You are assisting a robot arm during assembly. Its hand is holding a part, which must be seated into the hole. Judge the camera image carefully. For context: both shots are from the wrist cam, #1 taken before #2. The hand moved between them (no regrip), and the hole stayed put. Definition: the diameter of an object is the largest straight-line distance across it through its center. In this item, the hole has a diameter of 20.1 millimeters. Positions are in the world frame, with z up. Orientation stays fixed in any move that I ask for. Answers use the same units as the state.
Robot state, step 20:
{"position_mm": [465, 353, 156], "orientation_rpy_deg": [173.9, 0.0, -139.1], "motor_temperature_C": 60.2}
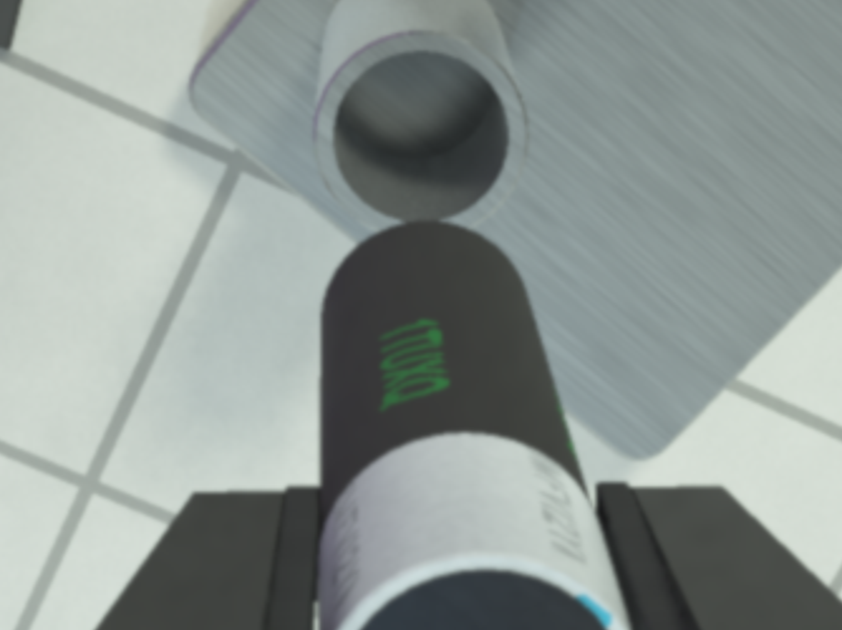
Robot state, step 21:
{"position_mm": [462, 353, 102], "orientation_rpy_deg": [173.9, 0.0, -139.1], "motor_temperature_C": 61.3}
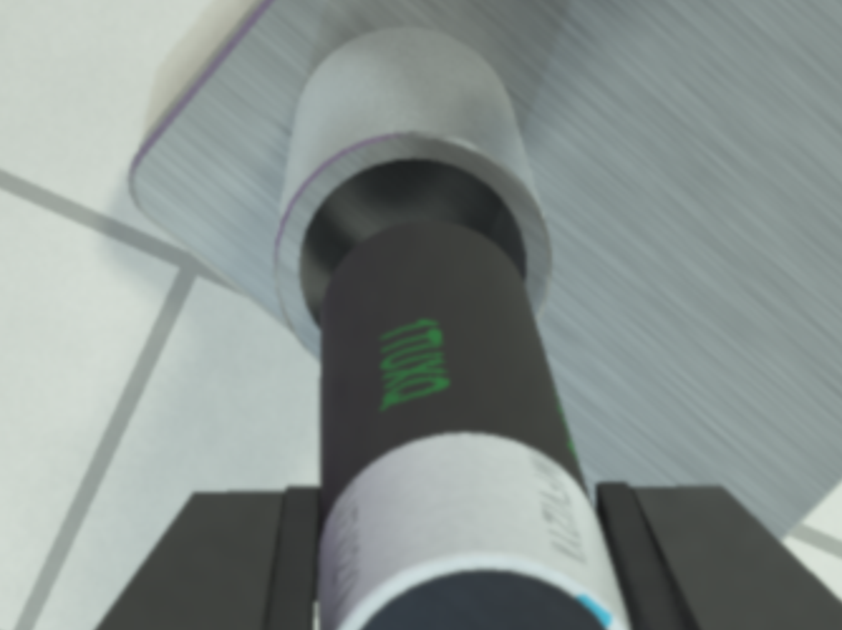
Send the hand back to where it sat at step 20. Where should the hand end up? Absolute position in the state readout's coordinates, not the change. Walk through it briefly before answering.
Now at [462, 353, 102]
Move by [3, 0, 54]
x: 462 + 3 = 465
y: 353 + 0 = 353
z: 102 + 54 = 156
Answer: [465, 353, 156]
